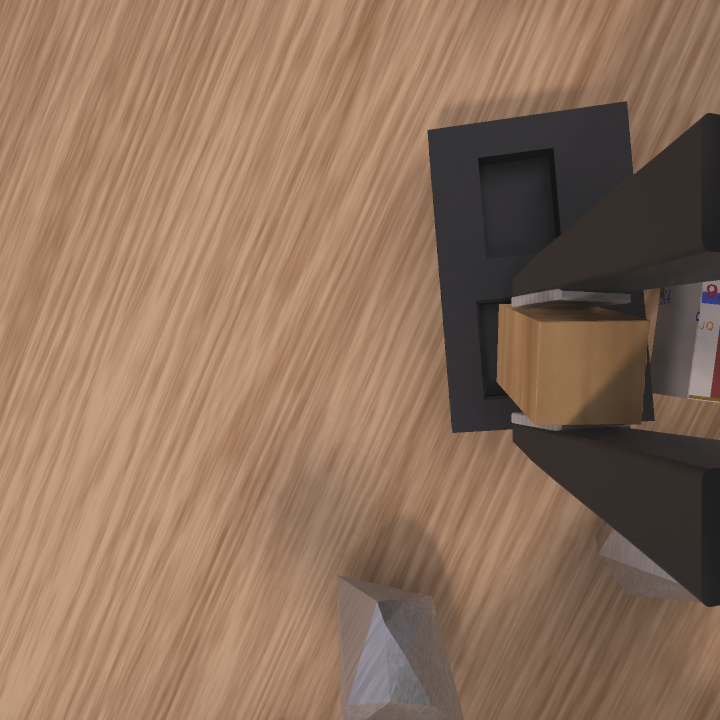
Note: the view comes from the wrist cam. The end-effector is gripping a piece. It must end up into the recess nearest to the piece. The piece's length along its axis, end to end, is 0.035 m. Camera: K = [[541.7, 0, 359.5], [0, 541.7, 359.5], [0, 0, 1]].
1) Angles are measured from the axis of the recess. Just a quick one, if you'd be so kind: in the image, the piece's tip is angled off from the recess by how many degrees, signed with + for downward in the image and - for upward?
-11.0°
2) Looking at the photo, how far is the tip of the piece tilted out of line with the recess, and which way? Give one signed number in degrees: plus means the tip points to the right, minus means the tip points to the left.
-6.0°
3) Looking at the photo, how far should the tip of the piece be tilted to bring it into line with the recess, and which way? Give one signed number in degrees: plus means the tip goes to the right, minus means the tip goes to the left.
6.0°
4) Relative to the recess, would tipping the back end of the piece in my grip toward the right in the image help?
No
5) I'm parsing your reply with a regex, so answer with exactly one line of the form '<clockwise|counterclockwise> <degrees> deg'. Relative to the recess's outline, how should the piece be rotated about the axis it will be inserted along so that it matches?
counterclockwise 4.7 deg
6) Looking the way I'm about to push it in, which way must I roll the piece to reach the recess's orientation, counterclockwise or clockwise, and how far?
Counterclockwise, 4.7°.
